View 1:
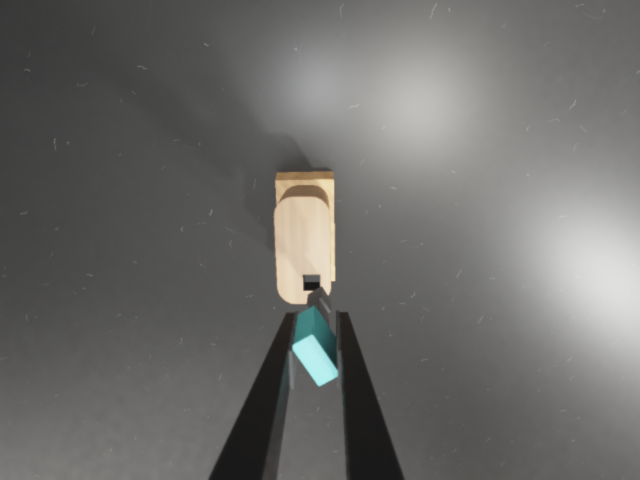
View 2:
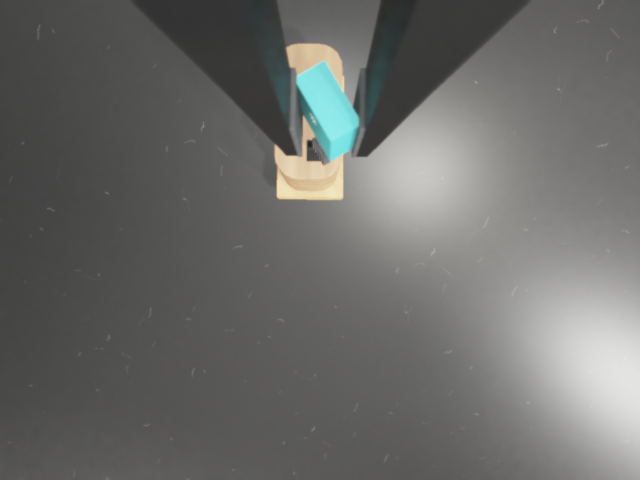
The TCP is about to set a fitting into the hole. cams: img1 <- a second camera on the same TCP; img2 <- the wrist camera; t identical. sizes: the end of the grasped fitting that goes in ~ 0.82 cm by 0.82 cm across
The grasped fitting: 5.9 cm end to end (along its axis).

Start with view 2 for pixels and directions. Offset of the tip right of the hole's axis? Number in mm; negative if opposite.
3.9

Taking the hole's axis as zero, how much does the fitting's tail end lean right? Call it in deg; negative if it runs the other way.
-1

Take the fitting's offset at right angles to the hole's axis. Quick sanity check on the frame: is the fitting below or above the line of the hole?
Below

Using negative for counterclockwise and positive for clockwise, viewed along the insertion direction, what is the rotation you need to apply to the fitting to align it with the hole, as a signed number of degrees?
+31°

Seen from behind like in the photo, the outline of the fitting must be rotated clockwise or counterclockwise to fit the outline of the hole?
clockwise

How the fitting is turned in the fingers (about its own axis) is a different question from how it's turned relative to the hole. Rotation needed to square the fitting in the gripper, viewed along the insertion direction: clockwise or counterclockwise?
Clockwise

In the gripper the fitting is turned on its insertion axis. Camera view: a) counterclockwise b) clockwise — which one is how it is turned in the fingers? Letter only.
a

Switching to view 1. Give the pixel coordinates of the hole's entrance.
[311, 282]

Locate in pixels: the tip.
[319, 295]

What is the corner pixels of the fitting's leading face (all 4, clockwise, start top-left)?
[309, 293], [321, 286], [328, 297], [317, 304]

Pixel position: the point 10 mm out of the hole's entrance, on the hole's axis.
[311, 290]

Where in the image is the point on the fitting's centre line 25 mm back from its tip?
[318, 318]

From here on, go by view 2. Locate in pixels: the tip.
[327, 152]

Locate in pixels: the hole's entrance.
[317, 150]

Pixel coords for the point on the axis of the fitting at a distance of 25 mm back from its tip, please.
[327, 136]

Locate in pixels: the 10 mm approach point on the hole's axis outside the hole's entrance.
[317, 144]

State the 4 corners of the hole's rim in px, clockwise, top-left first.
[307, 140], [327, 140], [327, 160], [307, 160]

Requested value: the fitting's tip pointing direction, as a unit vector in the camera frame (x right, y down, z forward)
[0.01, 0.01, 1.00]

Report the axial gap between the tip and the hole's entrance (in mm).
9.9

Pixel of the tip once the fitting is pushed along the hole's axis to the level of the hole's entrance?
[326, 157]

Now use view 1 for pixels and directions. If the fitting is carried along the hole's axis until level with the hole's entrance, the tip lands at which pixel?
[319, 288]
